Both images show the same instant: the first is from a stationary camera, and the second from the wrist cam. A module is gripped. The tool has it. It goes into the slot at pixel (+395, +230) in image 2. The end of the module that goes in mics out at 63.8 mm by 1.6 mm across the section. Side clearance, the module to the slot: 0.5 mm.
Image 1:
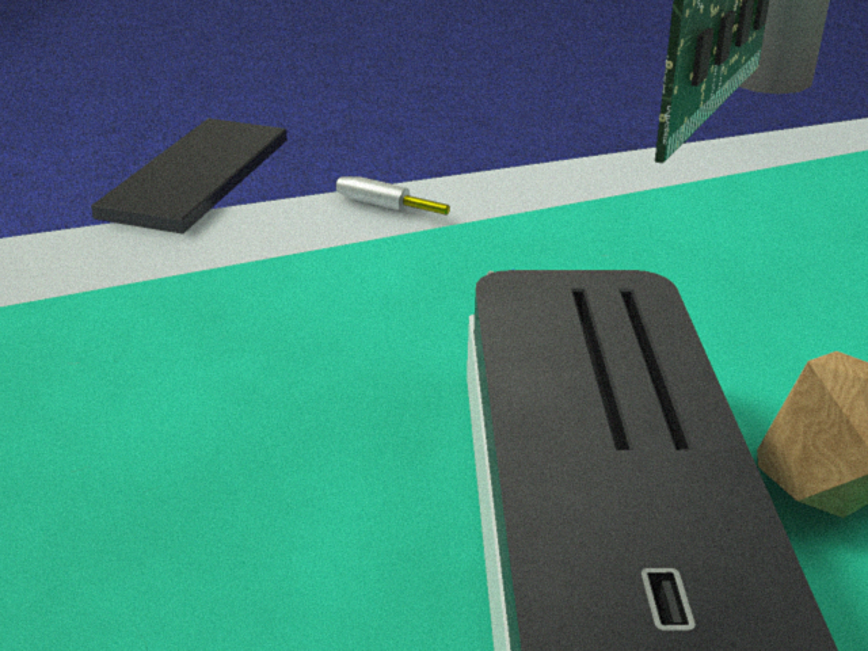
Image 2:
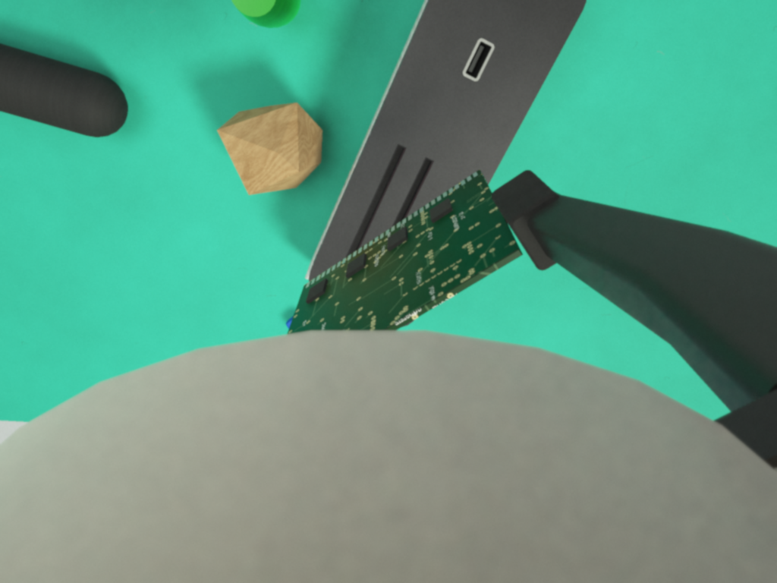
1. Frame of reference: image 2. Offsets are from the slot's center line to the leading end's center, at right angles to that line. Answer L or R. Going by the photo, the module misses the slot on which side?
L

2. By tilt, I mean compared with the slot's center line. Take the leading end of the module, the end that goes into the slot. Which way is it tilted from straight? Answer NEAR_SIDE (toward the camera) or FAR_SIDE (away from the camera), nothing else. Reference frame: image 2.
NEAR_SIDE

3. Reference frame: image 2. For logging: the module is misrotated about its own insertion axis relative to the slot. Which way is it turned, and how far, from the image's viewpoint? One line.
clockwise 29.9 degrees

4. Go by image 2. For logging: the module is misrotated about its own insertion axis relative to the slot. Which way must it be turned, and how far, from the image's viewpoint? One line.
counterclockwise 29.9 degrees

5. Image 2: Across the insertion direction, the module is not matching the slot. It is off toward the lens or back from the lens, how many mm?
Toward the lens, 21.5 mm.

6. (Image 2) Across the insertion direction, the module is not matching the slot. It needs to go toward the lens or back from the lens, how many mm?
Back from the lens, 21.5 mm.

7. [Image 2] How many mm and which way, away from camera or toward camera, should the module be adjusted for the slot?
21.5 mm away from the camera.
